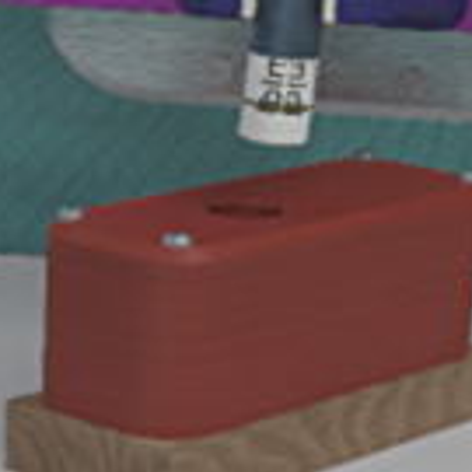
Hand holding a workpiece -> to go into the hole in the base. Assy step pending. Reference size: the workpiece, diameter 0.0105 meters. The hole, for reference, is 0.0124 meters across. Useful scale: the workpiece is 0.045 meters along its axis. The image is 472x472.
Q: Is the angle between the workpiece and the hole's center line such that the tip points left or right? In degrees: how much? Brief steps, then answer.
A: Tip at (272, 138)
10 mm back along its center line: (281, 72)
If it were straight, that would be at (277, 71)
The difference has a component of 4.1 px right
At about 6.54 px/mm, that's 4.1 / 6.54 = 0.6 mm
Its rear end leans asin(0.6 / 10) = 3° that way, so its tip points left
So: left, 3 degrees
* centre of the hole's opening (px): (245, 209)
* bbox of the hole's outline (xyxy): [205, 200, 284, 217]
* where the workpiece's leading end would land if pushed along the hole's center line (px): (266, 211)
